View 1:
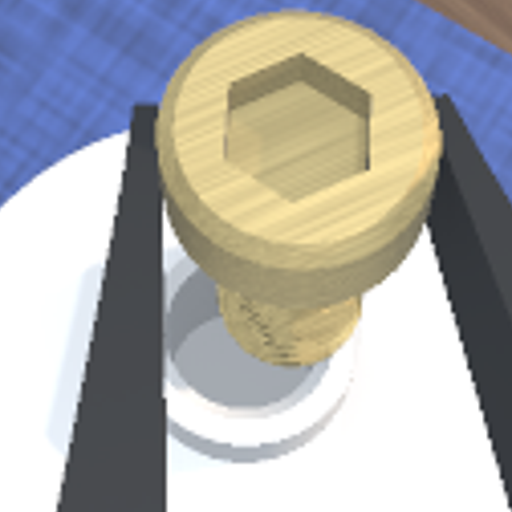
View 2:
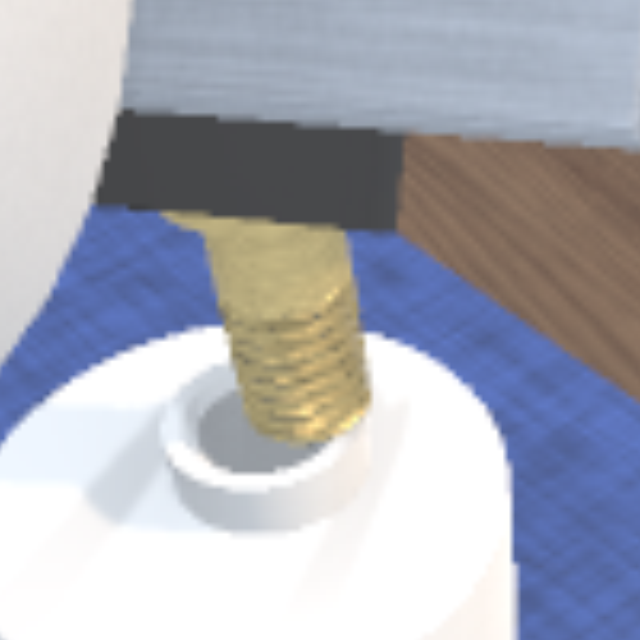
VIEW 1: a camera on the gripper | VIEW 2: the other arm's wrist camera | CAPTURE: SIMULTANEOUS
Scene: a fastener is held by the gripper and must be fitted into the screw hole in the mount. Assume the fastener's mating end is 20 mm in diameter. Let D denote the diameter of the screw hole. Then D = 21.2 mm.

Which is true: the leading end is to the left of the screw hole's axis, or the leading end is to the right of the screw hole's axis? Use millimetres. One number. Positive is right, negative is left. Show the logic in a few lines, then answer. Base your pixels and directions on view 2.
Leading end at (309, 404), screw hole at (262, 417)
Gap along the axis ≈ 0.5 mm
Pushed straight in, it lands at (309, 407)
Its miss has a component of 48.2 px right
Scale that way ≈ 6.55 px/mm
Offset = 48.2 / 6.55 = 7.4 mm
=> 7.4
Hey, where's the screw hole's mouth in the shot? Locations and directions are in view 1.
(243, 326)
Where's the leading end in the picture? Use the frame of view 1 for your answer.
(289, 298)
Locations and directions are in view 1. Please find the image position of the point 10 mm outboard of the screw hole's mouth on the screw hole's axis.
(244, 302)
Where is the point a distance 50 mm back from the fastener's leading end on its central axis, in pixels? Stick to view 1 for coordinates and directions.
(296, 141)
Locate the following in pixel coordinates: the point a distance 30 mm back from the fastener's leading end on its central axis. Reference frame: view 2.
(275, 235)
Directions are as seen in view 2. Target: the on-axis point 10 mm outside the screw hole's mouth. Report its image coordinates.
(251, 366)
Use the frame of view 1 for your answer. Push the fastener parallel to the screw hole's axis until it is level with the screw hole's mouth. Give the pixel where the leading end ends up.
(289, 299)
